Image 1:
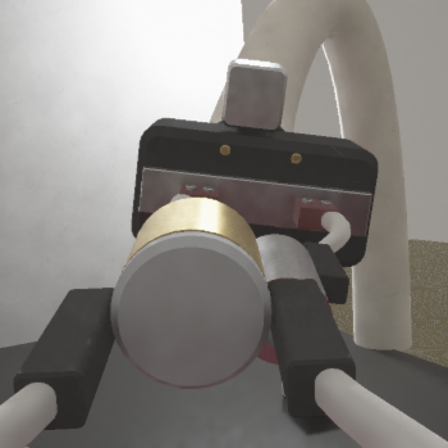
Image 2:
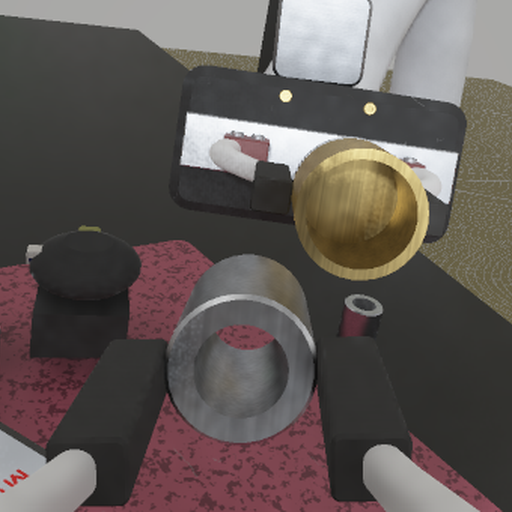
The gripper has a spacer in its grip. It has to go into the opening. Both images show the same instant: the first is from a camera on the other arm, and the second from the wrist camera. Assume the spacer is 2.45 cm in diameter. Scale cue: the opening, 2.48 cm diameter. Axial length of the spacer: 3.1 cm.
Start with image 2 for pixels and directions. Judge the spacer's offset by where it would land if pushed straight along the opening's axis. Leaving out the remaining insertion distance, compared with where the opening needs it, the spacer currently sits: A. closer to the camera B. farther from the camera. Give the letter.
B
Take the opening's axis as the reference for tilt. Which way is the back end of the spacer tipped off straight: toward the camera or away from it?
The back end is tipped toward the camera.
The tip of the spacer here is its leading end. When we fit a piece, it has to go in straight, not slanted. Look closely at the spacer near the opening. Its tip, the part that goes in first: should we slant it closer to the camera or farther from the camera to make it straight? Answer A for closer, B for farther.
A
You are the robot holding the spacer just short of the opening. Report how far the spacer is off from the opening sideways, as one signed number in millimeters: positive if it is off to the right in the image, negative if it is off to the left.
-27.9 mm
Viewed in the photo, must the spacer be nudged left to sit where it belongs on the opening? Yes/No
No
